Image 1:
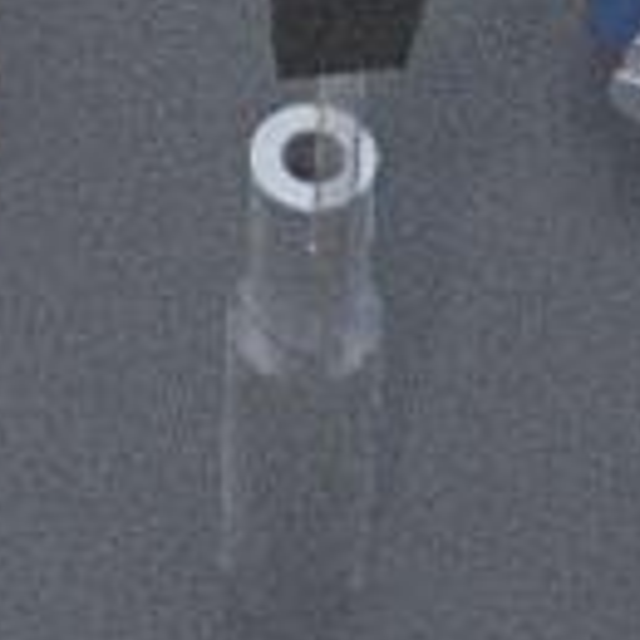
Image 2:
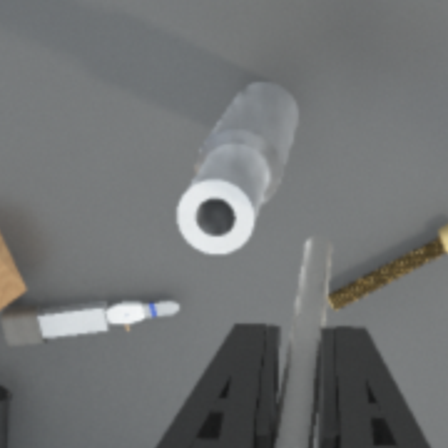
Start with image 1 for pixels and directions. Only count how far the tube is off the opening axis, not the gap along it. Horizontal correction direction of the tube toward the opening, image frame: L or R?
L
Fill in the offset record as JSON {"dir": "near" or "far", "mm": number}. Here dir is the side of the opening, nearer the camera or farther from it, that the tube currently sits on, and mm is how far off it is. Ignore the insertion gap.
{"dir": "near", "mm": 19.9}
